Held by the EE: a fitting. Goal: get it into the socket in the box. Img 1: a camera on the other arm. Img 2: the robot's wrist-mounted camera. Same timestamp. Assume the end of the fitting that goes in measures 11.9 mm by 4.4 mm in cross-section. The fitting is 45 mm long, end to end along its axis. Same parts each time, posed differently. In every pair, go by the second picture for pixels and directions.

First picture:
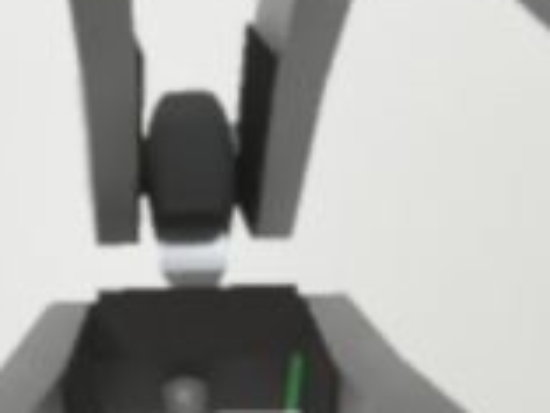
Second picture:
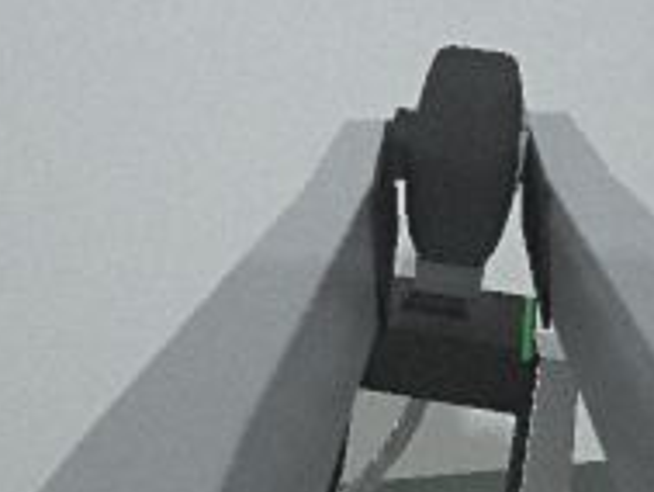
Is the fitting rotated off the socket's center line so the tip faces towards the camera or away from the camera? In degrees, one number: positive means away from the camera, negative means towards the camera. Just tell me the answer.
2
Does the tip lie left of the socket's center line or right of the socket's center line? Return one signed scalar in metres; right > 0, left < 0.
0.0018

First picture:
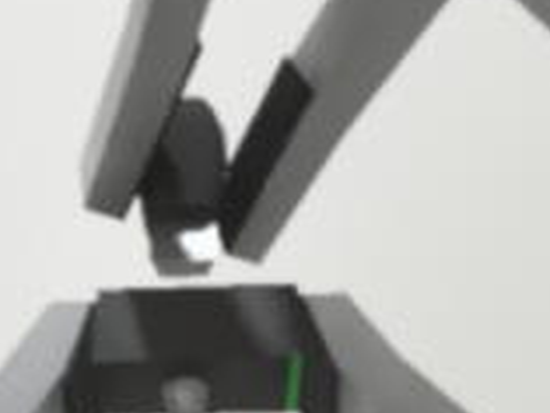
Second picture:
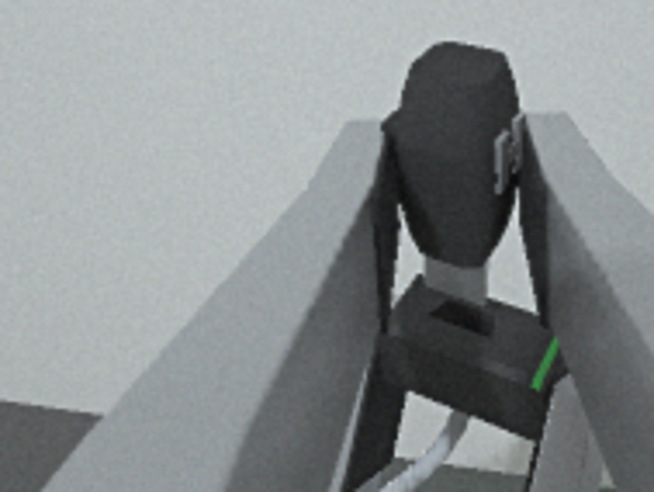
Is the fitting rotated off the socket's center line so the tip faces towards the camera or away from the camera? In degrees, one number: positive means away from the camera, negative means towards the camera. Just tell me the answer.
-3
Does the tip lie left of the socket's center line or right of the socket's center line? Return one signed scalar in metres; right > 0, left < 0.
-0.0008

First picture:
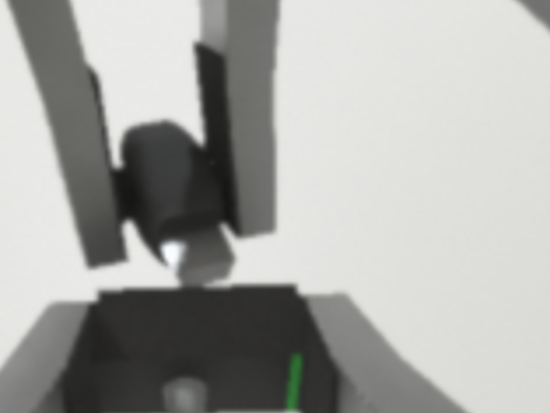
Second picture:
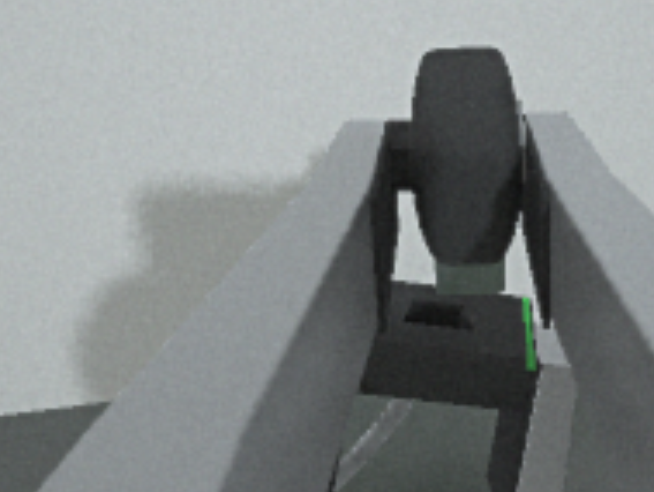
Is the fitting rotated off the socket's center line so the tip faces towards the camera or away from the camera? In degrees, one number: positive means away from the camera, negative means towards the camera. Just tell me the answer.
-4
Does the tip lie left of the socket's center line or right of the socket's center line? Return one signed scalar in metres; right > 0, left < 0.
0.0037

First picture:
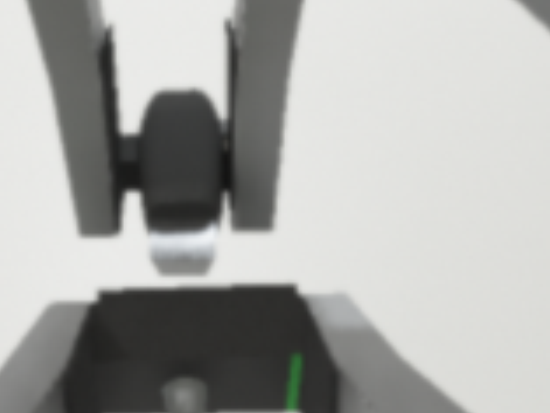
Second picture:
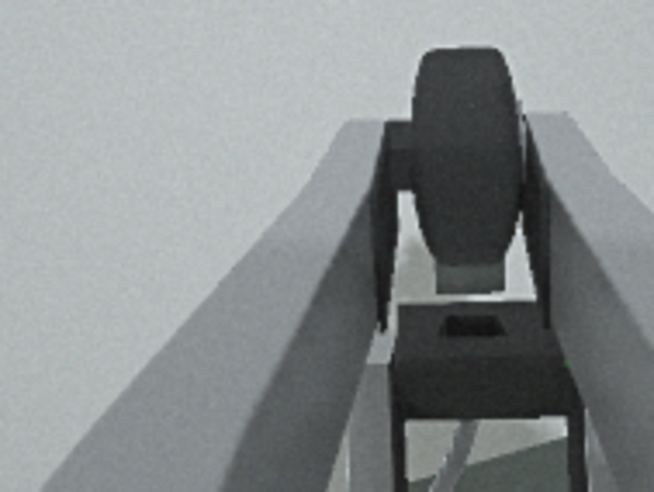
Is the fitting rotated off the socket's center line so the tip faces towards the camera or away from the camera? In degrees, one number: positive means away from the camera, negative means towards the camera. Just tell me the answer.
0
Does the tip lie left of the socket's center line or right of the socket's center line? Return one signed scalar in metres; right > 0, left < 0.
0.0000

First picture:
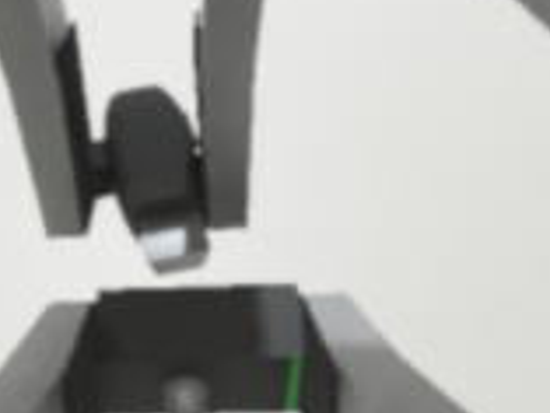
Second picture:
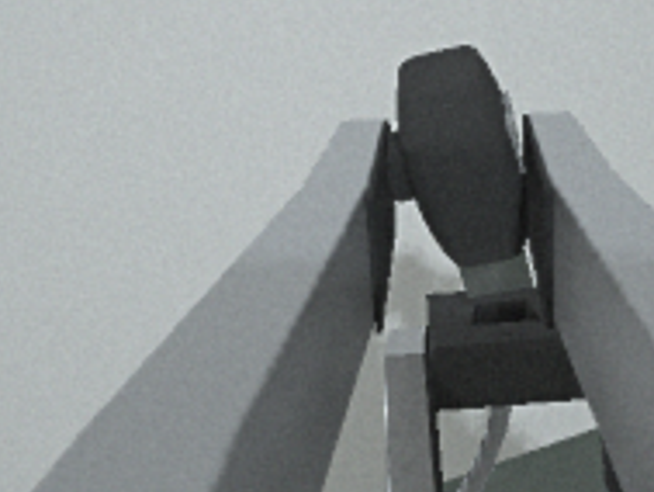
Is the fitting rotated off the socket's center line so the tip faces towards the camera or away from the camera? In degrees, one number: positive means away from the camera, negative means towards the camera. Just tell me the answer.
1
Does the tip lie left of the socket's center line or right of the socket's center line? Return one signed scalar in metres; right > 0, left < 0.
-0.0004
